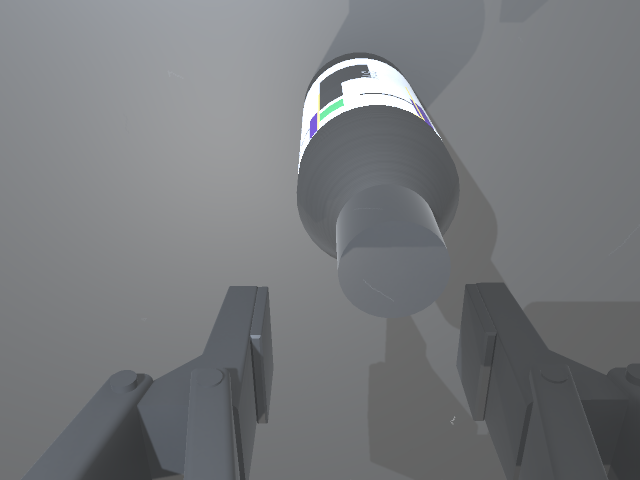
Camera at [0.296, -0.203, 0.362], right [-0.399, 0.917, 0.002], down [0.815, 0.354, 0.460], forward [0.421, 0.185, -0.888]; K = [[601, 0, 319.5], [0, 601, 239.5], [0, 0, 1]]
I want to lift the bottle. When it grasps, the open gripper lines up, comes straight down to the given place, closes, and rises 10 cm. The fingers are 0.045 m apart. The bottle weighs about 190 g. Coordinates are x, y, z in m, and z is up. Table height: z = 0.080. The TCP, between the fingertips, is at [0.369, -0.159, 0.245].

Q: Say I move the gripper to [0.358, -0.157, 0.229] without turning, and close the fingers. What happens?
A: It's held firmly, and lifts cleanly.
